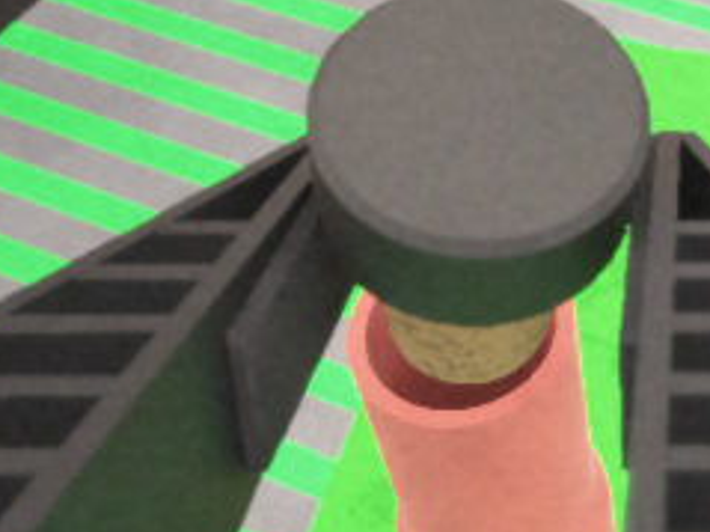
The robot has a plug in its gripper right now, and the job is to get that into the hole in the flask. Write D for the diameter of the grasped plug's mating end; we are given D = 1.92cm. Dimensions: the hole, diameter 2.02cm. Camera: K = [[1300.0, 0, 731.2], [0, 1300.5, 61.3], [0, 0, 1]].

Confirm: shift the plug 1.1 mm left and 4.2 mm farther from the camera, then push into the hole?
Not yet. Swing the plug's upper end 7° left and 8° farther from the camera, pivoting on its tip. Then make that move, and slide it straight in.
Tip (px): [469, 309]
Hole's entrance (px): [461, 324]
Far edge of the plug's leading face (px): [455, 241]
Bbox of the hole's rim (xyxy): [364, 247, 557, 410]
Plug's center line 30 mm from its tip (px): [481, 139]
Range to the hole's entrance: 14.4 cm
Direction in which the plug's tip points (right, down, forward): [-0.19, 0.61, 0.77]
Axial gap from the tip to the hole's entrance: 8.4 mm
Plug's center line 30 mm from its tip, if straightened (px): [425, 107]
